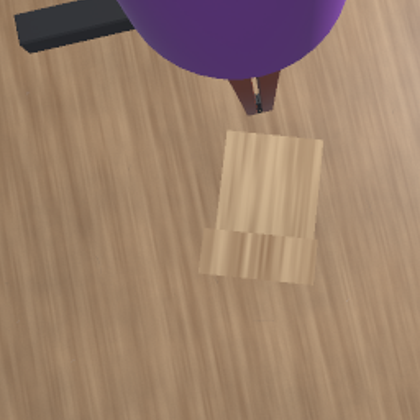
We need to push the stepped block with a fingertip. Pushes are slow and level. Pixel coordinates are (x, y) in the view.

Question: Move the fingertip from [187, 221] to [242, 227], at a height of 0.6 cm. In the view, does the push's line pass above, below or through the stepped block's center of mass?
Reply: Through it

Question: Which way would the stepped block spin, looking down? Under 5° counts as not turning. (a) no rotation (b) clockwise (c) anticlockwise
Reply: a
